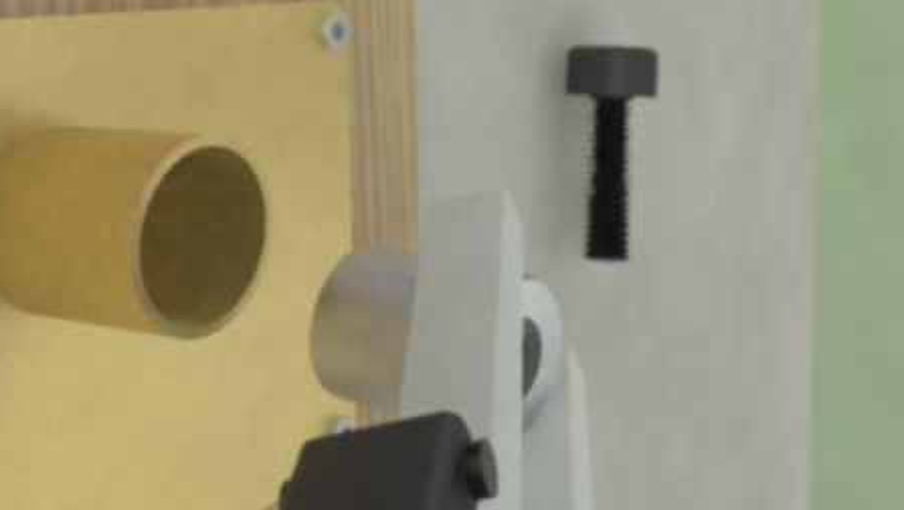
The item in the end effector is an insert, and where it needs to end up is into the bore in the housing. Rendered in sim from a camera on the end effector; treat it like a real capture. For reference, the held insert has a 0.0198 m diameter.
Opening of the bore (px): (206, 235)
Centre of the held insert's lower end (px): (364, 319)
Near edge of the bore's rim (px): (142, 225)
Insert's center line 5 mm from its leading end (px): (393, 327)
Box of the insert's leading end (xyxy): [309, 242, 413, 399]
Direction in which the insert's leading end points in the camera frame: [-0.82, -0.03, 0.57]
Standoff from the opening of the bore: 15 mm
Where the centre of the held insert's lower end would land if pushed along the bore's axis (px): (274, 307)

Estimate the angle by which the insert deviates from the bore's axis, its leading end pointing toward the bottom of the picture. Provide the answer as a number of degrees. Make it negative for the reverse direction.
-5.0

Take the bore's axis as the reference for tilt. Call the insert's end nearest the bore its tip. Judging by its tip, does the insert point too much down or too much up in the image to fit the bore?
up

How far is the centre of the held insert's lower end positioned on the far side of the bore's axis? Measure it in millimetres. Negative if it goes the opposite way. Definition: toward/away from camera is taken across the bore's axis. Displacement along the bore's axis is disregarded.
16

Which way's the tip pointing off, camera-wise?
Away from the camera.

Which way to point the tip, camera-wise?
Toward the camera.
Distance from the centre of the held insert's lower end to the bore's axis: 17 mm
